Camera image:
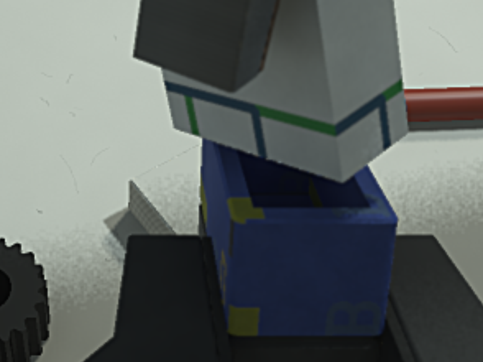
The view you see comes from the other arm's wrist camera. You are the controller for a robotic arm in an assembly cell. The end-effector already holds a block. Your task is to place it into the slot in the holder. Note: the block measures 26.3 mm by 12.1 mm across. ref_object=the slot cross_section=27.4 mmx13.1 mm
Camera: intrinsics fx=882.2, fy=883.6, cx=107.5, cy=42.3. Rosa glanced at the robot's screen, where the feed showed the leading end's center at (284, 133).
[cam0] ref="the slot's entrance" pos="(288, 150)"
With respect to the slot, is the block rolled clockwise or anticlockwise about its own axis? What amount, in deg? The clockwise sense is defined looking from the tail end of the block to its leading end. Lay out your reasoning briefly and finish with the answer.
Across its leading end, its midline runs from (209, 112) to (373, 159)
Matched to the slot, that would run from (266, 91) to (306, 186)
So it's rolled about 39° anticlockwise
Answer: 39° anticlockwise

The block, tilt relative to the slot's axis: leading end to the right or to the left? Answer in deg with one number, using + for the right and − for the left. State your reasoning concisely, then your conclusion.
Leading end at (284, 133)
10 mm back along its center line: (271, 58)
If it were straight, that would be at (290, 56)
The difference has a component of 18.3 px to the left
At about 8.73 px/mm, that's 18.3 / 8.73 = 2.1 mm
Its tail end leans asin(2.1 / 10) = 12° that way, so its leading end points to the right
Answer: +12

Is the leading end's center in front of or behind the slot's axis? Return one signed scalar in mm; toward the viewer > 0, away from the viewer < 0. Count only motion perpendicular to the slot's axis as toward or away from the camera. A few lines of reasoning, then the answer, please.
Leading end at (284, 133), slot at (288, 150)
Gap along the axis ≈ 3.9 mm
Pushed straight in, it lands at (281, 162)
Its miss has a component of 12.9 px toward the viewer
Scale that way ≈ 3.74 px/mm
Offset = 12.9 / 3.74 = 3.4 mm
Answer: +3.4

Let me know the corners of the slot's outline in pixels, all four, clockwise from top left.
(223, 104), (316, 104), (371, 208), (253, 208)

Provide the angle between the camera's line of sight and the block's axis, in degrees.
62

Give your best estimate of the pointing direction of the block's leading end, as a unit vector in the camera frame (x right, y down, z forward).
[0.21, 0.92, 0.34]

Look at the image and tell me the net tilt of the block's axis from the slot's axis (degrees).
12
